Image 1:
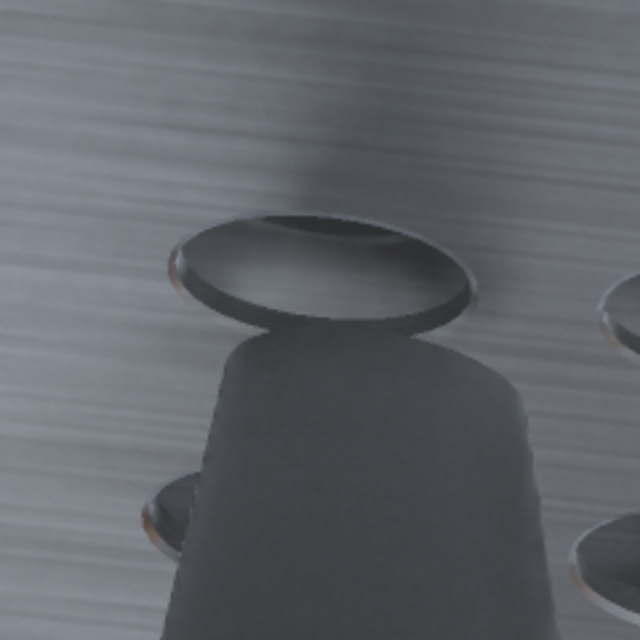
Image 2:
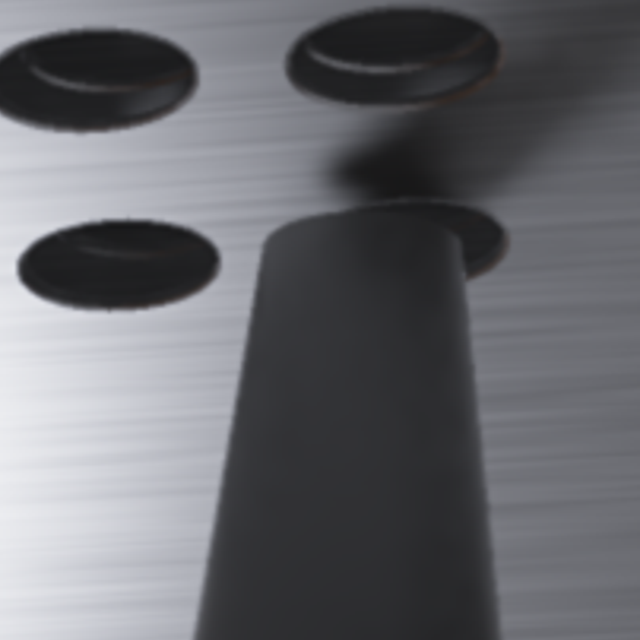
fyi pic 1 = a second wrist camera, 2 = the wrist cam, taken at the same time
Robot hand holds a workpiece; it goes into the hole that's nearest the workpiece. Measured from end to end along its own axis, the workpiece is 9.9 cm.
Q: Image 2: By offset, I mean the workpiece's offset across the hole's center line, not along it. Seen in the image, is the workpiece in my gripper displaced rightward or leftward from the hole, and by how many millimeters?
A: Leftward, 4.0 mm
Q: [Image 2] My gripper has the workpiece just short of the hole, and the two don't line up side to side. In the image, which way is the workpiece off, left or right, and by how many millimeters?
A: Left, 4.0 mm
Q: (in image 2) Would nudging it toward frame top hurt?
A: Yes
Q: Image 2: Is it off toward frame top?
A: Yes
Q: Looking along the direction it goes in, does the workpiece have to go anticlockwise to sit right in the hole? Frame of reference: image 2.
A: Yes
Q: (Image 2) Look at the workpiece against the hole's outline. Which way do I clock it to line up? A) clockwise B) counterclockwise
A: B
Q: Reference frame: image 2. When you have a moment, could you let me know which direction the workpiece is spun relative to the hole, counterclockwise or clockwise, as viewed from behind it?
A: Clockwise
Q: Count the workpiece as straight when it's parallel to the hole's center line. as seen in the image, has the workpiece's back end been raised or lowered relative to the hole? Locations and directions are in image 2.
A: it's been lowered.
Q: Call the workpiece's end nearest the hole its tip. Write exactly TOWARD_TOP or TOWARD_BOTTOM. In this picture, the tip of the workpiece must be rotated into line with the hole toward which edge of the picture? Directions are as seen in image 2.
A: TOWARD_BOTTOM
